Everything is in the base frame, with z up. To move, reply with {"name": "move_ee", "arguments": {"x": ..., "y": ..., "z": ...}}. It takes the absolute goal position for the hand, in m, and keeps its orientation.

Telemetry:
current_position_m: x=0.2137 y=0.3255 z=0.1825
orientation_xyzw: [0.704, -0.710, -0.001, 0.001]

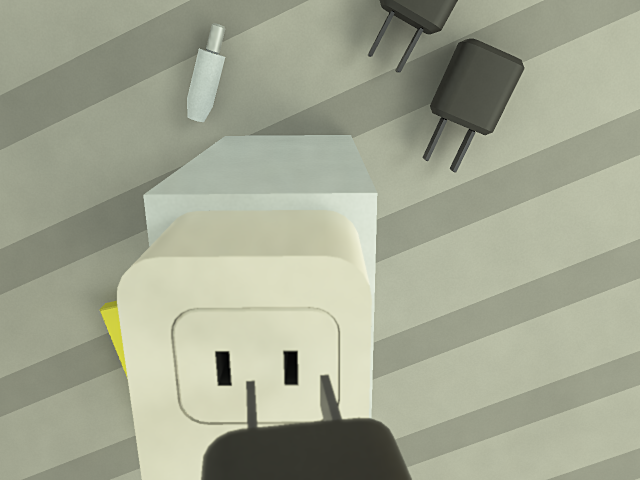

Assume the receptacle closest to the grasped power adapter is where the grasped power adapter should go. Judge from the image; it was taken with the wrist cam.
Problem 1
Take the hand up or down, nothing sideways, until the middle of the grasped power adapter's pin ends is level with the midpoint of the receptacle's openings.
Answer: {"name": "move_ee", "arguments": {"x": 0.2137, "y": 0.3255, "z": 0.1746}}
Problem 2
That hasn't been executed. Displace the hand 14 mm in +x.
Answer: {"name": "move_ee", "arguments": {"x": 0.2277, "y": 0.3255, "z": 0.1825}}
